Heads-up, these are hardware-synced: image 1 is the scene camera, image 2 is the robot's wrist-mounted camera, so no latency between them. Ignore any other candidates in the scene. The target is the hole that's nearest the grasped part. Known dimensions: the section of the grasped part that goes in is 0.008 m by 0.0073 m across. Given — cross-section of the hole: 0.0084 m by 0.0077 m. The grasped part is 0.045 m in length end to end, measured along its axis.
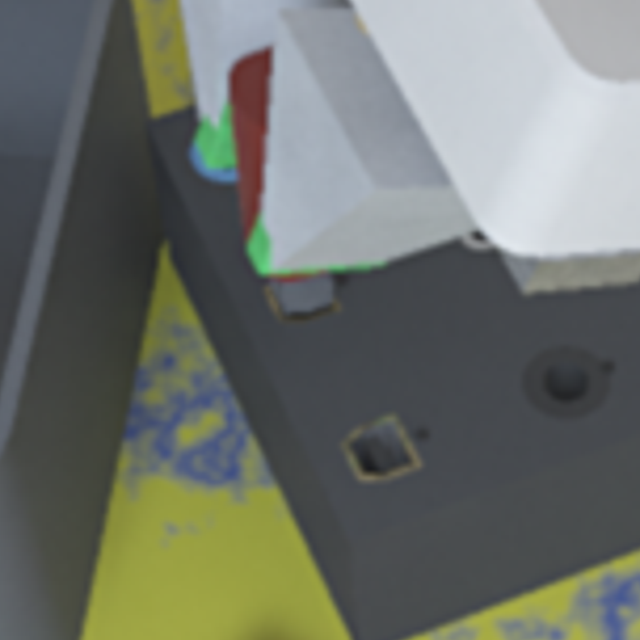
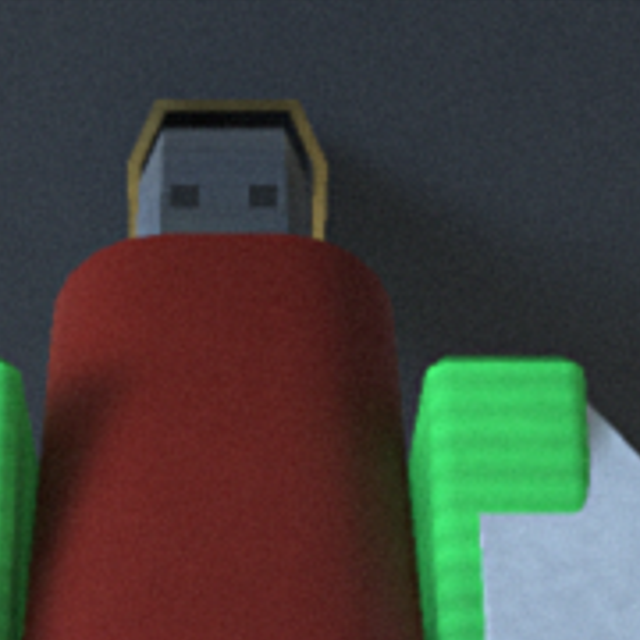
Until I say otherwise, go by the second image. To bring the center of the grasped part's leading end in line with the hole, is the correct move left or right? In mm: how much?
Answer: Right, 0.2 mm
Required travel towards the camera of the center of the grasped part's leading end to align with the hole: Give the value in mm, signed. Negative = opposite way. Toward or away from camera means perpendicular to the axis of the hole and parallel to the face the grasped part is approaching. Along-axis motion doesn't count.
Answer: -0.1
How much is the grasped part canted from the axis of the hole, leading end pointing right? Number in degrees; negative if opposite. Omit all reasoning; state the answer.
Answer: 0.0
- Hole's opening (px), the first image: (300, 295)
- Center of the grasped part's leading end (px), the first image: (300, 291)
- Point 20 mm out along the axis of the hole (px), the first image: (292, 209)
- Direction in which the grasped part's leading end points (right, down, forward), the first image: [0.01, 0.50, 0.87]
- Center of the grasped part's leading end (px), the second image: (223, 192)
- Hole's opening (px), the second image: (227, 180)
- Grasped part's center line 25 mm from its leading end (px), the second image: (223, 559)
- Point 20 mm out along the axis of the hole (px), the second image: (227, 455)
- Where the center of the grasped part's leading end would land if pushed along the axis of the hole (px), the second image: (223, 178)
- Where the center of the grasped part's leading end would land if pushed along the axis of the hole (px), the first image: (300, 296)
